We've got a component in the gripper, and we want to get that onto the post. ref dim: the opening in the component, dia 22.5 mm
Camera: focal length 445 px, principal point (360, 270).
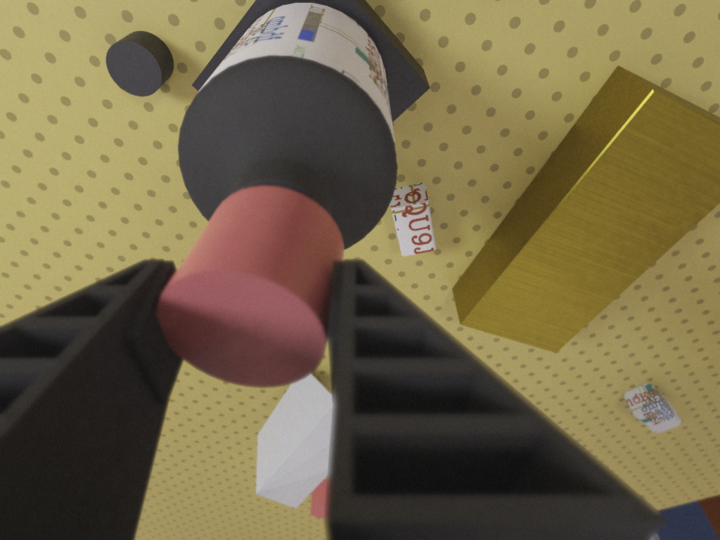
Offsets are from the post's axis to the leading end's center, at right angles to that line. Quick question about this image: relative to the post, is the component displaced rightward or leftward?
It's displaced rightward.
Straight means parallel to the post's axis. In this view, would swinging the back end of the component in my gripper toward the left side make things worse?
Yes
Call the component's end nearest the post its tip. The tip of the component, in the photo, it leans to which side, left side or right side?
right
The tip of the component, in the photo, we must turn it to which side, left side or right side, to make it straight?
left
